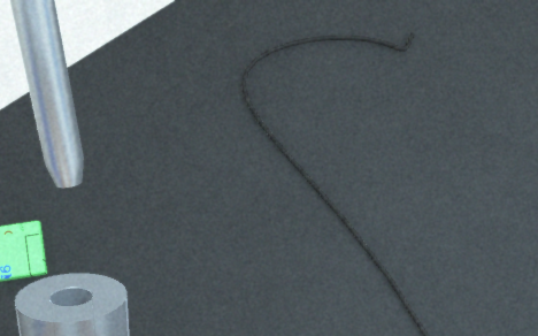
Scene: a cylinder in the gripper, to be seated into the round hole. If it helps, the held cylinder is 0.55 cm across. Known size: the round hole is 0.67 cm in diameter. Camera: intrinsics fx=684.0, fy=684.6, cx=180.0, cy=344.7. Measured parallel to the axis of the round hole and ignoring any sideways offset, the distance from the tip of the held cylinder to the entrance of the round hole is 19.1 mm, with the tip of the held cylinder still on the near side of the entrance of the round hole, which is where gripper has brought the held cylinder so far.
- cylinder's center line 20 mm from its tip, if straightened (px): (54, 30)
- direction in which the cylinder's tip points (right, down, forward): [0.11, 0.85, 0.52]
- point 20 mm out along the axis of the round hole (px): (58, 172)
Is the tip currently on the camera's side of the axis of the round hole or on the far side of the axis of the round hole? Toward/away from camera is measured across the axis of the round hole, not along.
camera's side
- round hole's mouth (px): (71, 296)
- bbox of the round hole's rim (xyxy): [50, 287, 92, 305]
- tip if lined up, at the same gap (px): (59, 178)
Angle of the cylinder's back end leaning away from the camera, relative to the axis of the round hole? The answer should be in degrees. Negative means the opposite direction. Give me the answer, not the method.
0
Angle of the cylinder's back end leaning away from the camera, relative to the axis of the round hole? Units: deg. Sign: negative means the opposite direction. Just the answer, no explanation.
0
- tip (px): (68, 183)
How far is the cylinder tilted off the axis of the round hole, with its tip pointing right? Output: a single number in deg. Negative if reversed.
6
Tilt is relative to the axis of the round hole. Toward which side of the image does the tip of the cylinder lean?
Right
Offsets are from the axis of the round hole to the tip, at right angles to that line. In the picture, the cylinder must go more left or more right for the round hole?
More left
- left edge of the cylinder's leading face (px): (55, 185)
